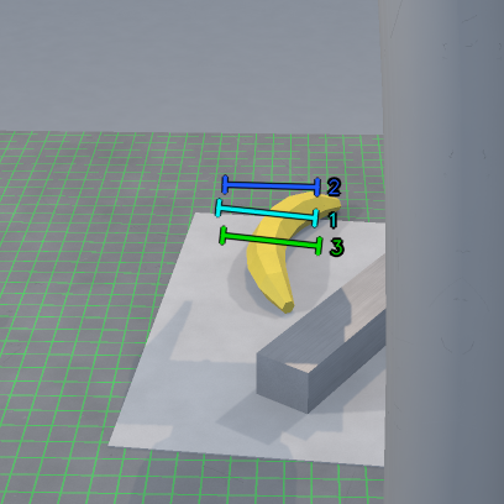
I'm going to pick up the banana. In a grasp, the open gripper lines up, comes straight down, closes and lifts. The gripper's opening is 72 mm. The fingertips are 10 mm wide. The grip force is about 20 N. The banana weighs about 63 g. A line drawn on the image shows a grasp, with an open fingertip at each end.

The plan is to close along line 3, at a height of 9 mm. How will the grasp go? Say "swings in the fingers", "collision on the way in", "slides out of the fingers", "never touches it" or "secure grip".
secure grip
